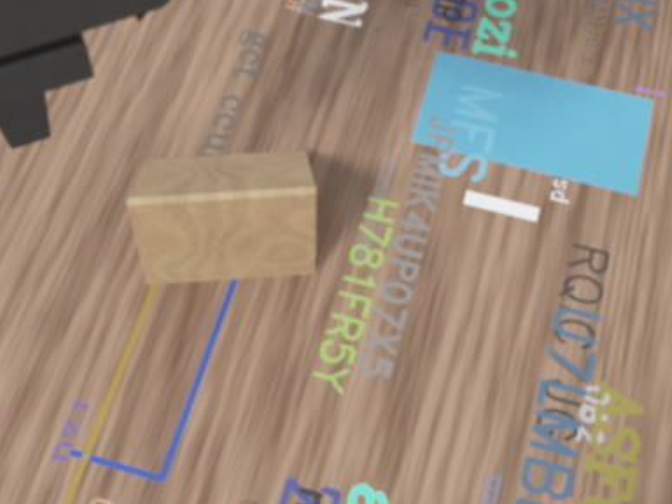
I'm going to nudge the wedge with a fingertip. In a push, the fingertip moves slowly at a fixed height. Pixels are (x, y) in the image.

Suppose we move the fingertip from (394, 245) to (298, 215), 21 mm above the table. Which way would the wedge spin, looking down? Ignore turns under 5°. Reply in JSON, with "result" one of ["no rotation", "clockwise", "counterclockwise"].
{"result": "no rotation"}
